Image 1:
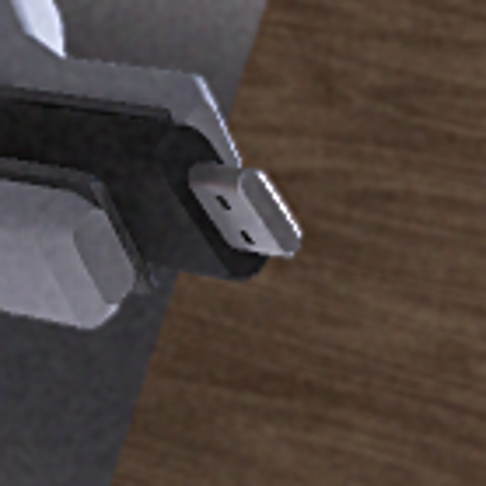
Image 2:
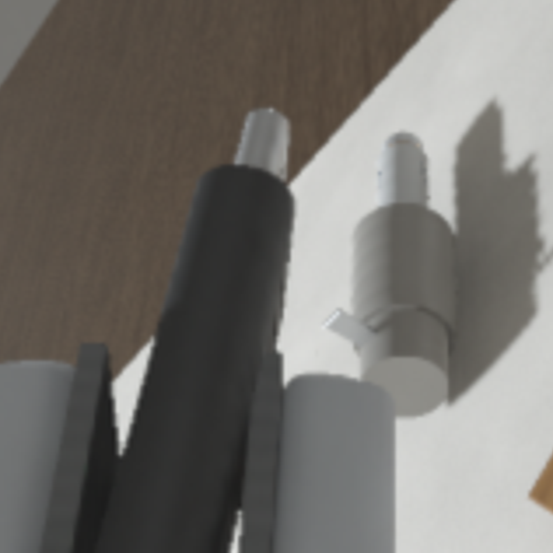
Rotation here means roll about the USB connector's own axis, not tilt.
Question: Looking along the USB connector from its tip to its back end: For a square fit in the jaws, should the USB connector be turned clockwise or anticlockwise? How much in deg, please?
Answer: Clockwise, 4°
